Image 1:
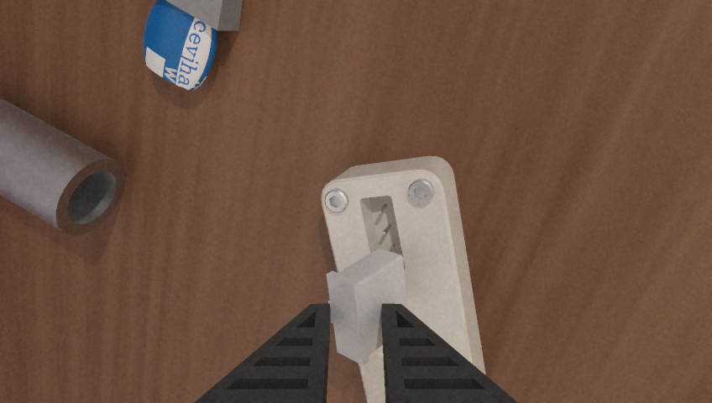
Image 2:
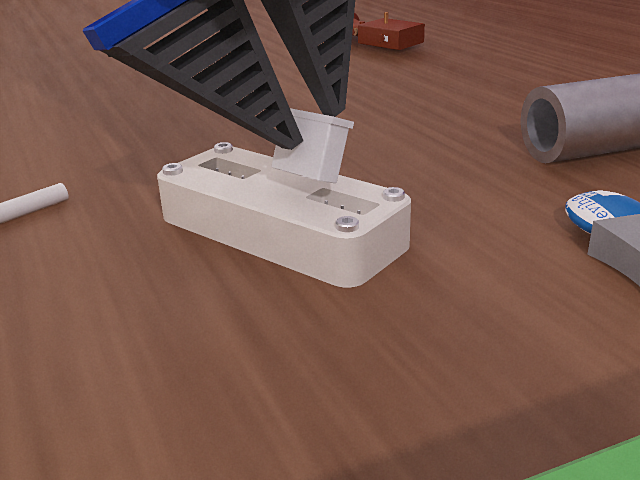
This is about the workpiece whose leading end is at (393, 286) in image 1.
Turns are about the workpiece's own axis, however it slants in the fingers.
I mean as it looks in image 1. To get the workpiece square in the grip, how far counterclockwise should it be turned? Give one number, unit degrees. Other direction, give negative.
-8

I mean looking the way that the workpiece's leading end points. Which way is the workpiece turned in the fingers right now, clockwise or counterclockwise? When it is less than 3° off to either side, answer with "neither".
Counterclockwise

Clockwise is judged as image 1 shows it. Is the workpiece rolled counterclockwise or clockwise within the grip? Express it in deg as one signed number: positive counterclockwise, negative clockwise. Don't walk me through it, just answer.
8

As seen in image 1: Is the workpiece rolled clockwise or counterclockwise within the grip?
Counterclockwise
